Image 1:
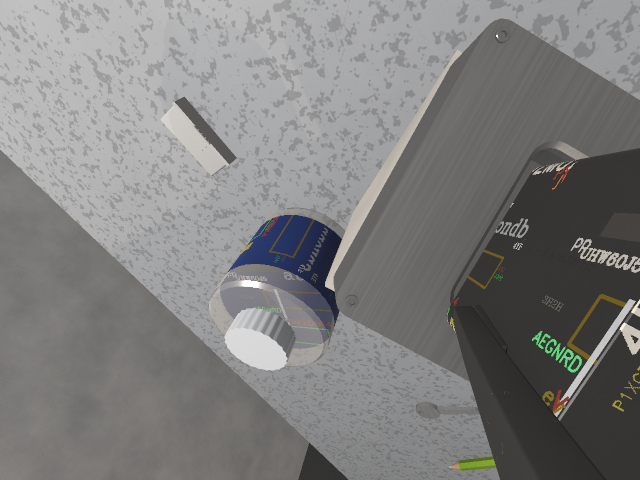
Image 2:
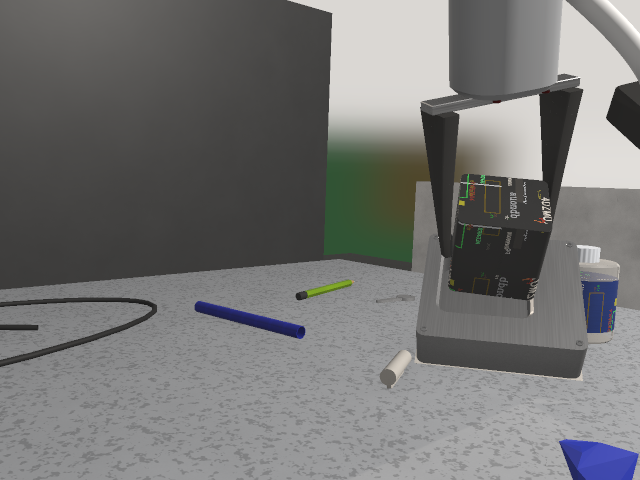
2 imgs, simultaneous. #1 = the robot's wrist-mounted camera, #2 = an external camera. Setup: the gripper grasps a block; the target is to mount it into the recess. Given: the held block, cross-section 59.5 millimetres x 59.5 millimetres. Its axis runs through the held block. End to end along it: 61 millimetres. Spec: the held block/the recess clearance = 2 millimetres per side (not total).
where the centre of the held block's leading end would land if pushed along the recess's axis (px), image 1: [555, 282]
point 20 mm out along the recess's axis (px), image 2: [486, 261]
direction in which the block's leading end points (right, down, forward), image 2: [0.03, 0.76, 0.64]
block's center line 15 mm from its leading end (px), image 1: [602, 300]
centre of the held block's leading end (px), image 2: [490, 268]
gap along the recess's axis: 6.8 mm

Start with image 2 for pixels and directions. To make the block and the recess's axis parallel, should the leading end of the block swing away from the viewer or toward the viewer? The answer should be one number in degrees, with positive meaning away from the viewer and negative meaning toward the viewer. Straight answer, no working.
3

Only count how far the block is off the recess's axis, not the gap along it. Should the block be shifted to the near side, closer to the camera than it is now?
Yes

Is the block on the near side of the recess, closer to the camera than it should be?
No
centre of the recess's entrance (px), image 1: [575, 269]

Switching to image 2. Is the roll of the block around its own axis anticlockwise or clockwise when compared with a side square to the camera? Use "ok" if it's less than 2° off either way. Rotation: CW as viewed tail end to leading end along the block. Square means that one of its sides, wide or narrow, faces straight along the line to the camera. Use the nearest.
anticlockwise
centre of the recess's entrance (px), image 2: [485, 281]
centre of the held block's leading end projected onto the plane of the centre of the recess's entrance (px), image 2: [490, 274]
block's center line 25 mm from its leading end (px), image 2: [495, 242]
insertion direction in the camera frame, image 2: [0.12, 0.74, 0.66]
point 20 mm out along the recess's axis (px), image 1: [626, 282]

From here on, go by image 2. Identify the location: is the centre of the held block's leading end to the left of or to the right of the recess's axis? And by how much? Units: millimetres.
3.2 mm right

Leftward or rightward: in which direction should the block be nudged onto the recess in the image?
Leftward

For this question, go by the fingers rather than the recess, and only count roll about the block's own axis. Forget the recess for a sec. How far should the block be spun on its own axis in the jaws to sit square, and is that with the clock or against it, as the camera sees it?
32 degrees against the clock

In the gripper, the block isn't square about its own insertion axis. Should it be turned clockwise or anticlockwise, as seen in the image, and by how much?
anticlockwise, 32°
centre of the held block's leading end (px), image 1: [569, 287]
